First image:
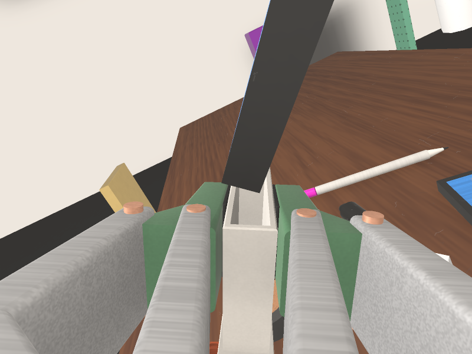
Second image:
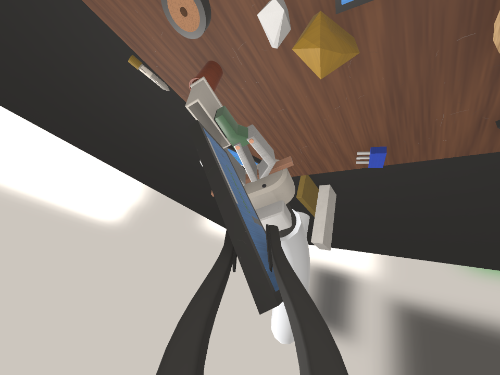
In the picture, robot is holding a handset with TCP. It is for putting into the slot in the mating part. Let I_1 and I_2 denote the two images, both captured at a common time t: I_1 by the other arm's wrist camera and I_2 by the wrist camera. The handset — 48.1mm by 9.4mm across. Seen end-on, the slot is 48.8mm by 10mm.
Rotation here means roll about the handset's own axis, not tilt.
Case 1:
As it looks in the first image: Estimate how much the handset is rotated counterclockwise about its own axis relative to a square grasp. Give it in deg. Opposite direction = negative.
23
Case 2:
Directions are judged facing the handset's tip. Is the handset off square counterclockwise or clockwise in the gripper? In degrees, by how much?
Clockwise, 23°
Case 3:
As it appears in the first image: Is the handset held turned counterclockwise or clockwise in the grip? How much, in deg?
Counterclockwise, 23°
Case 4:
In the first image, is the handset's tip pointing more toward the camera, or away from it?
Away
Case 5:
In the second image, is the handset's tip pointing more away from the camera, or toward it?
Away
